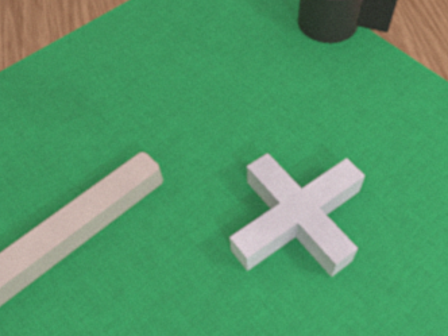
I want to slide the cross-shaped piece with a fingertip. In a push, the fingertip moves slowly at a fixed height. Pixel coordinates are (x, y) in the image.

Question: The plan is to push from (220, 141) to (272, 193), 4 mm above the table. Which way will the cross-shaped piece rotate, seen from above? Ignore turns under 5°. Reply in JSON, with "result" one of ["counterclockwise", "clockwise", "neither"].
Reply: {"result": "neither"}
